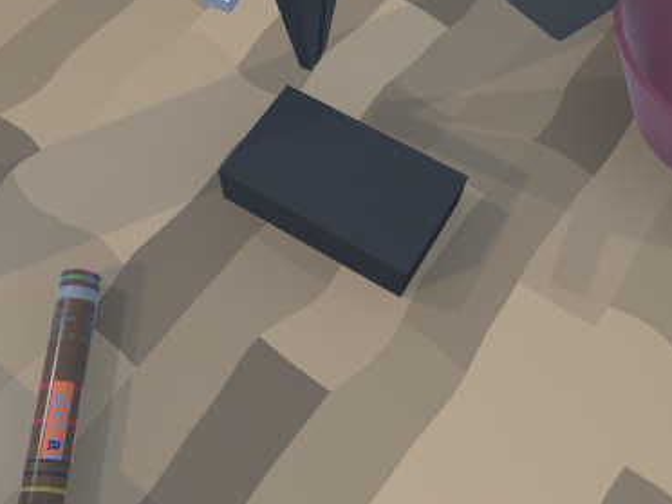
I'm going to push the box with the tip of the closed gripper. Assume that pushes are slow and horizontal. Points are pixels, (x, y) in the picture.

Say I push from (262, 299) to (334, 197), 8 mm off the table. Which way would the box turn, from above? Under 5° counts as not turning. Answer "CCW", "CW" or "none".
none
